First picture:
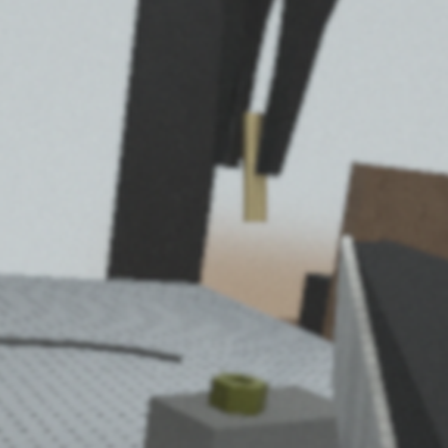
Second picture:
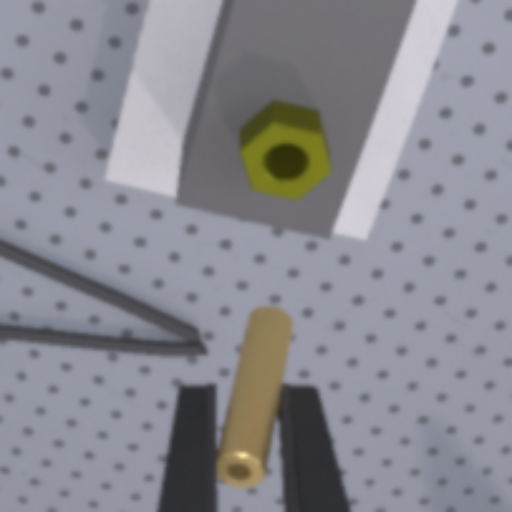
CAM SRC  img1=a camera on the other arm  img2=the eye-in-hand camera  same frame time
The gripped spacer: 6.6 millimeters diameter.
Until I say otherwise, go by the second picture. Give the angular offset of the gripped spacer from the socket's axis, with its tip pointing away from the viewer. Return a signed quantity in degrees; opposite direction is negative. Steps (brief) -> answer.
Tip at [270, 323]
20 mm back along its center line: [249, 423]
If it were straight, that would be at [270, 419]
The difference has a component of 4.7 px away from the viewer
At about 5.46 px/mm, that's 4.7 / 5.46 = 0.9 mm
Its rear end leans asin(0.9 / 20) = 3° that way, so its tip points toward the viewer
Answer: -3

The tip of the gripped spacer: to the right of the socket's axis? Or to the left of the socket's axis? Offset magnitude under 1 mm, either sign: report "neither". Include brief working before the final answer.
Tip at [270, 323], socket at [285, 163]
Gap along the axis ≈ 43.3 mm
Pushed straight in, it lands at [269, 163]
Its miss has a component of 16.2 px to the left
Scale that way ≈ 5.8 px/mm
Offset = 16.2 / 5.8 = 2.8 mm
Answer: Left

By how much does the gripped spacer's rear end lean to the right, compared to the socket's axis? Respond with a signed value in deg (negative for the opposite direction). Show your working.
Tip at [270, 323]
20 mm back along its center line: [249, 423]
If it were straight, that would be at [270, 419]
The difference has a component of 21.0 px to the left
At about 7.69 px/mm, that's 21.0 / 7.69 = 2.7 mm
Its rear end leans asin(2.7 / 20) = 8° that way, so its tip points to the right
Answer: -8
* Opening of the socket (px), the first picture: [240, 379]
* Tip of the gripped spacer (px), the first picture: [254, 221]
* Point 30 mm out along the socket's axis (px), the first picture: [256, 272]
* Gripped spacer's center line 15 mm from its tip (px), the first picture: [255, 164]
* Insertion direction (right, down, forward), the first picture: [-0.12, 0.97, 0.22]
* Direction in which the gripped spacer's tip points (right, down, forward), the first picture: [0.01, 0.99, 0.17]
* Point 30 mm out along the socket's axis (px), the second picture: [288, 267]
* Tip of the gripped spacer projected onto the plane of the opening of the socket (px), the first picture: [232, 376]
